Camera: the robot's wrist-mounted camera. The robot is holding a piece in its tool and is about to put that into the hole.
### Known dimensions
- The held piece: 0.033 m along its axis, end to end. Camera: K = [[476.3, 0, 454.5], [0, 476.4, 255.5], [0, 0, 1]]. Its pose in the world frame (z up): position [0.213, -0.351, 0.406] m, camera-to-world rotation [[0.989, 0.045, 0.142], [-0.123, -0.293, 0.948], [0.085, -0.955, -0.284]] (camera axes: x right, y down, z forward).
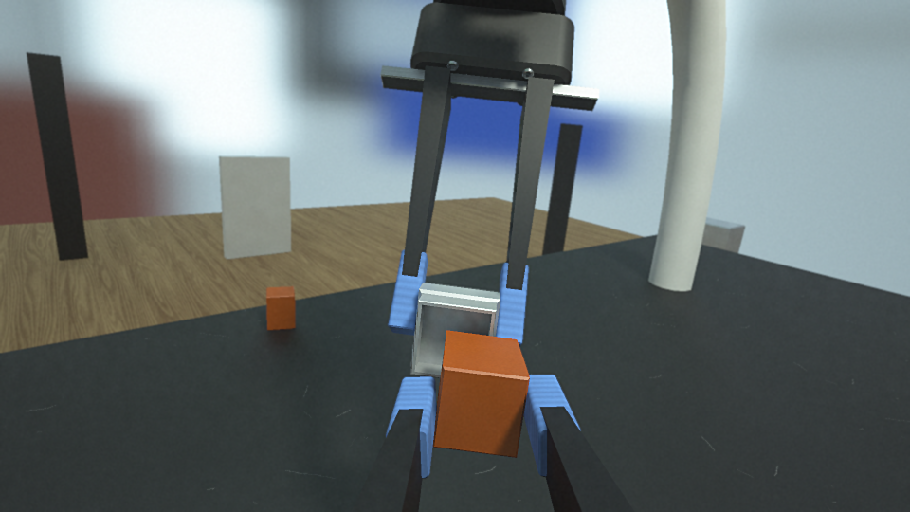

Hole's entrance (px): x=452, y=343
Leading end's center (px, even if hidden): x=476, y=367
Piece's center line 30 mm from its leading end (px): x=479, y=408
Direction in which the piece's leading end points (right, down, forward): [0.02, -0.16, 0.99]
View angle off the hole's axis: 19°
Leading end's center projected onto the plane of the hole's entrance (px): x=477, y=364
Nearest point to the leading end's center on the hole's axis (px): x=452, y=346
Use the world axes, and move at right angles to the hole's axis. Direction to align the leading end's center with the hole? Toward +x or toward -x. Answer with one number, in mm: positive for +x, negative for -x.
-8.8
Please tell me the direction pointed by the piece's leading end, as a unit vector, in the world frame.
[0.15, 0.98, -0.13]
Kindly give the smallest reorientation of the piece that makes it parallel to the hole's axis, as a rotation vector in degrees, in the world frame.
[-1, 0, -3]
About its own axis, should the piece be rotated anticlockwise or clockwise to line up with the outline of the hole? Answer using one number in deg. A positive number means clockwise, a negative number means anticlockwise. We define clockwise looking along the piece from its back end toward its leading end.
-1
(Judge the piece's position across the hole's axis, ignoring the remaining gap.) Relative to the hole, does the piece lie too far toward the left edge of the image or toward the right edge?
It lies too far toward the right edge.
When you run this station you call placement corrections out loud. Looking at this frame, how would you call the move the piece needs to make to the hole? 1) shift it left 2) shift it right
1
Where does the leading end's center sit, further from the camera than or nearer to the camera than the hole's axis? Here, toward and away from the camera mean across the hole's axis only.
Further
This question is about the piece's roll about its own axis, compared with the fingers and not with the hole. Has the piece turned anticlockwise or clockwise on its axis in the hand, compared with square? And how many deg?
Clockwise, 9°
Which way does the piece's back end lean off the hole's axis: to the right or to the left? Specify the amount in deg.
Right, 3°
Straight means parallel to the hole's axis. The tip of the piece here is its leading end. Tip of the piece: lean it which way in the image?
Right
